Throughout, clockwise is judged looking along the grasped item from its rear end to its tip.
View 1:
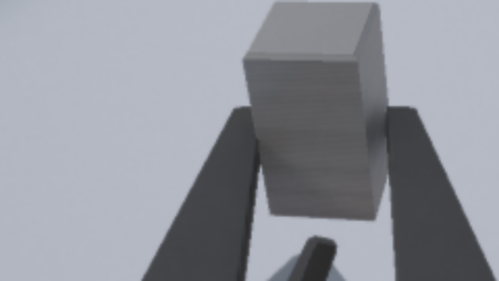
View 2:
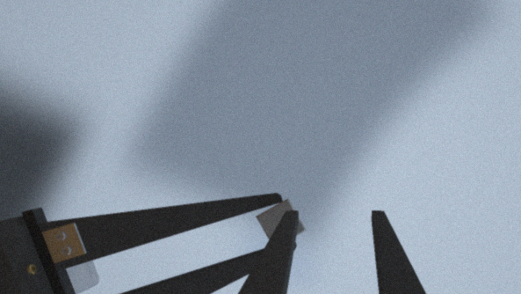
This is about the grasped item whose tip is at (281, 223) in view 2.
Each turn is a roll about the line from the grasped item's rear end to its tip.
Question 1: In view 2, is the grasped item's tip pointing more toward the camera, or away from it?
toward

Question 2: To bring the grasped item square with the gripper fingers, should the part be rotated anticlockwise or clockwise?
anticlockwise

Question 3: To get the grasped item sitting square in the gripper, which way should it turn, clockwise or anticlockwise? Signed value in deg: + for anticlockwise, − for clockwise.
12
